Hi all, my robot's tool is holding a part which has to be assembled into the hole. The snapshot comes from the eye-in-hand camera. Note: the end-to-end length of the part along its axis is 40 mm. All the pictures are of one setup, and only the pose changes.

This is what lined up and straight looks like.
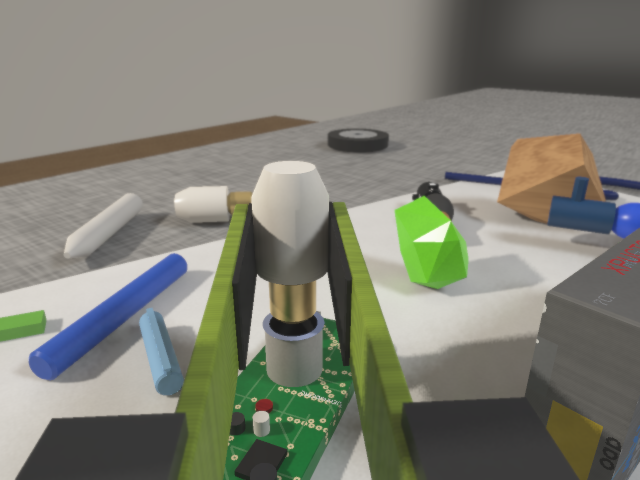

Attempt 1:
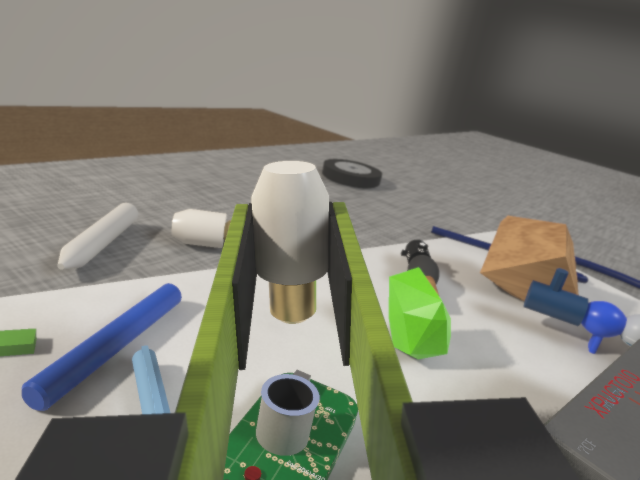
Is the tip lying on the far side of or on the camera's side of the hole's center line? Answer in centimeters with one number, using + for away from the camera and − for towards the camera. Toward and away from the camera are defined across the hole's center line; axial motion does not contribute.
0.23
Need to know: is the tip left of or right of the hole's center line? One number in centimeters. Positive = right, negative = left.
-0.34
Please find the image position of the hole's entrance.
[290, 393]
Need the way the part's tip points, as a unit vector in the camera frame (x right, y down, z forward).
[0.00, 0.92, 0.40]

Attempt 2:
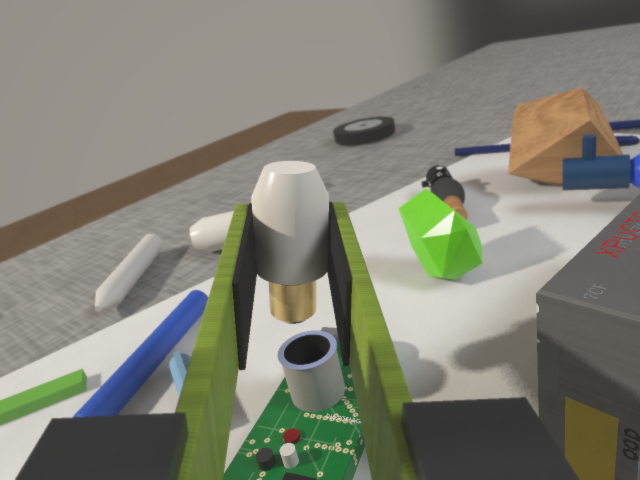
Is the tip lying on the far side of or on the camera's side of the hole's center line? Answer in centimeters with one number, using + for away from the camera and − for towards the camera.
0.13
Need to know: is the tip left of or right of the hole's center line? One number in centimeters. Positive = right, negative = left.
-0.12
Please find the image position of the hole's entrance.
[307, 349]
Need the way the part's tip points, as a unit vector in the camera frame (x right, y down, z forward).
[0.00, 0.92, 0.40]

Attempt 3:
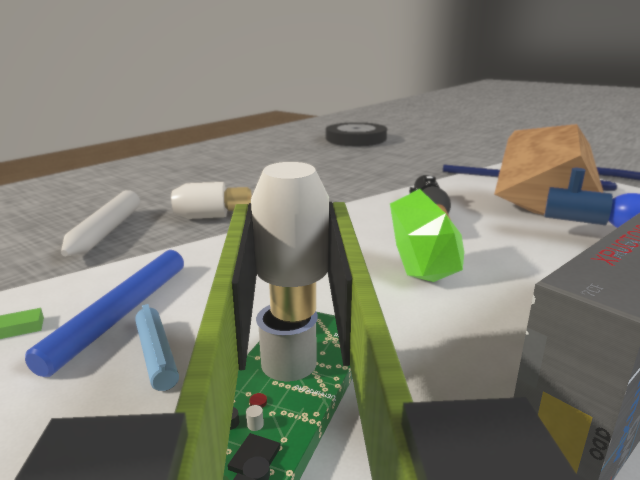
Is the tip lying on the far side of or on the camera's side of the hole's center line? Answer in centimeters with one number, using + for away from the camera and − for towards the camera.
0.02
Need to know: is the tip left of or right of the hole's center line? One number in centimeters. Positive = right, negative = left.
0.18
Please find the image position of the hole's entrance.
[286, 317]
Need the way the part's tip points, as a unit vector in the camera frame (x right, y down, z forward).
[0.00, 0.89, 0.45]

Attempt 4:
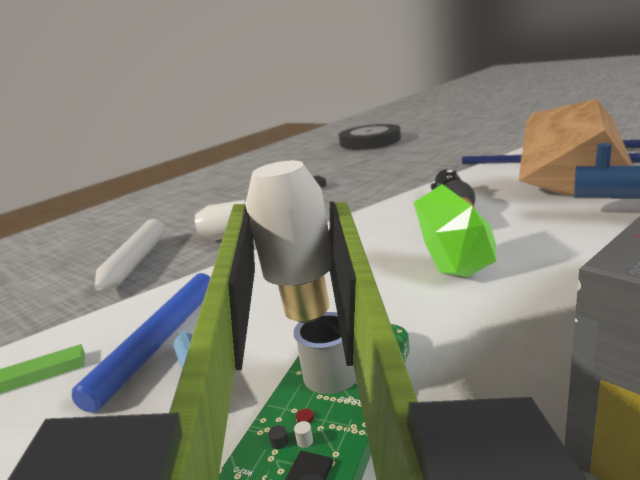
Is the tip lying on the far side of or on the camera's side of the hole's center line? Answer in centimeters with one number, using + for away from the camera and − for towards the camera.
0.22
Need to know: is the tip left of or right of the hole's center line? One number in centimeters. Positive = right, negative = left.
-0.35
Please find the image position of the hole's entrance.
[324, 328]
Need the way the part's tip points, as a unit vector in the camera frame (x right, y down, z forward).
[0.17, 0.90, 0.40]

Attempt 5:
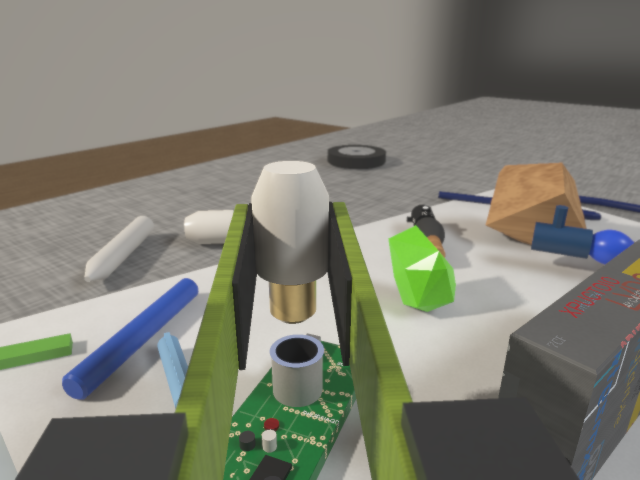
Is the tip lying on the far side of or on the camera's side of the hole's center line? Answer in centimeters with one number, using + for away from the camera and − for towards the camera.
-1.16
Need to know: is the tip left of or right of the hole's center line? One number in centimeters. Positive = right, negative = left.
-0.08
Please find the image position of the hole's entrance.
[296, 350]
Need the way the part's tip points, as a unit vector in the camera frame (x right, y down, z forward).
[0.00, 0.92, 0.40]

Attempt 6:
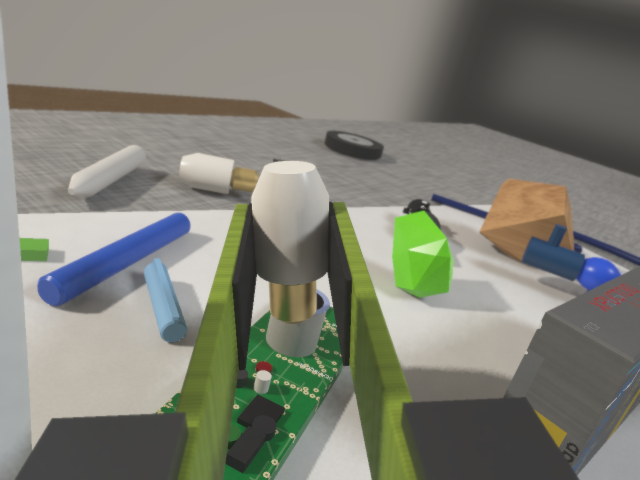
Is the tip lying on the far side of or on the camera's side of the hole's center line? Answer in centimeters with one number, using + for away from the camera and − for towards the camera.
-1.16
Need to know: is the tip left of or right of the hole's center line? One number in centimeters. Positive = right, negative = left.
-0.12
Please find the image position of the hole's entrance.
[302, 298]
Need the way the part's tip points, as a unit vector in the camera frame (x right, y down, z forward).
[0.00, 0.92, 0.40]

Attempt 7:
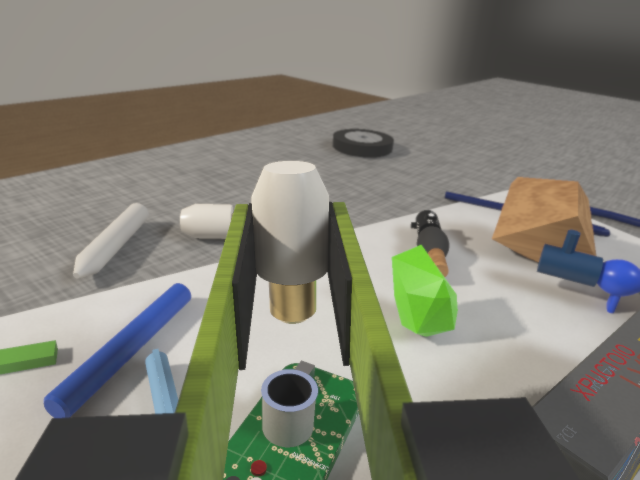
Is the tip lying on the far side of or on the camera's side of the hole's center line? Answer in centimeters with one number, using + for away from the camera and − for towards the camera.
0.00
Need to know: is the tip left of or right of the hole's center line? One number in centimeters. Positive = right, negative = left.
0.00
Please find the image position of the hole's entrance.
[289, 389]
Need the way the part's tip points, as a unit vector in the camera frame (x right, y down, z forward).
[0.00, 0.92, 0.40]
